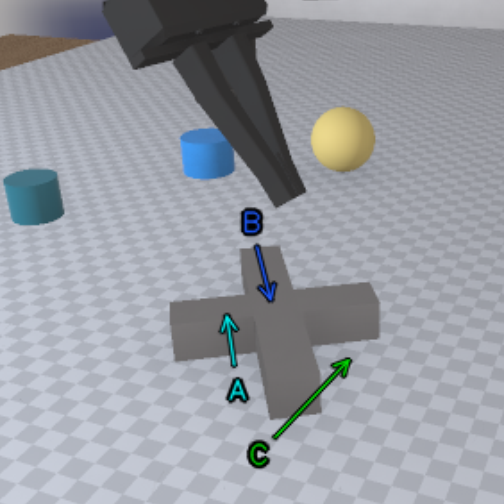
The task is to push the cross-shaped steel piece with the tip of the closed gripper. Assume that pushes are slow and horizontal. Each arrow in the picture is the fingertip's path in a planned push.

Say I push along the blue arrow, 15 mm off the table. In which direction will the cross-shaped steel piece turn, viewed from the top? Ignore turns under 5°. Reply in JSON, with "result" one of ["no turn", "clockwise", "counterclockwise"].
{"result": "no turn"}
